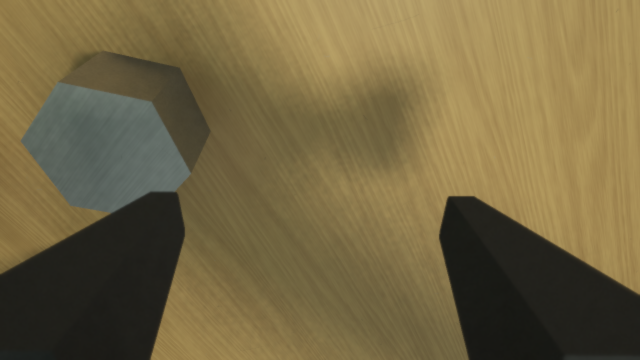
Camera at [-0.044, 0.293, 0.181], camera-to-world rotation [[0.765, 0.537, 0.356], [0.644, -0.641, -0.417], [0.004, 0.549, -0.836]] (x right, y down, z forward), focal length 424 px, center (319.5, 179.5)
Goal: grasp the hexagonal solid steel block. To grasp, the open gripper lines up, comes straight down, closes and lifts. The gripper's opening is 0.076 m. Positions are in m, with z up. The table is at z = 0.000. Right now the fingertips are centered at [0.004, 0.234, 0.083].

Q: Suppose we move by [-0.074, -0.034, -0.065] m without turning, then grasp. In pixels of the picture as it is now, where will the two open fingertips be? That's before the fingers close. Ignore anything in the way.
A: [14, 66] and [210, 70]

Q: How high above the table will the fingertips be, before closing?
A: 0.018 m

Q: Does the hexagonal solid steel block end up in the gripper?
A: No.

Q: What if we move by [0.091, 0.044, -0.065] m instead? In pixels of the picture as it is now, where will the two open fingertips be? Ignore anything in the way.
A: [447, 166] and [613, 169]

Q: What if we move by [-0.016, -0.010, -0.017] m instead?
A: [135, 171] and [373, 175]

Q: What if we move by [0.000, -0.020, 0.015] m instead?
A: [132, 287] and [402, 290]

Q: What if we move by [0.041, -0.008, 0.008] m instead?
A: [275, 308] and [514, 311]

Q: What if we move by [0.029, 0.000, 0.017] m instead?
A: [257, 302] and [526, 305]

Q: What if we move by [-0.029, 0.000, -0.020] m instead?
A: [114, 122] and [363, 126]

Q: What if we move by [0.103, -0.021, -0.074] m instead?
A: [365, 249] and [505, 251]
